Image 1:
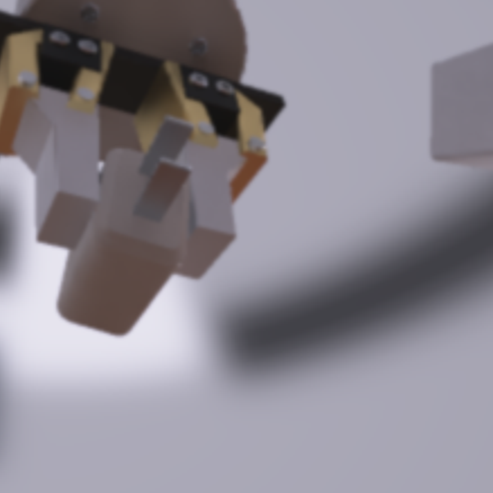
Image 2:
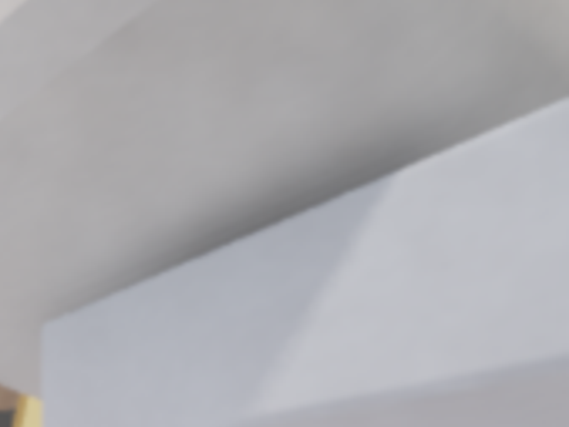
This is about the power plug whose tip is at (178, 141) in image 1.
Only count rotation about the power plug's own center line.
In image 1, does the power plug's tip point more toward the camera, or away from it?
toward

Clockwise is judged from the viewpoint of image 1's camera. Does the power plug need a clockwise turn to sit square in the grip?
no
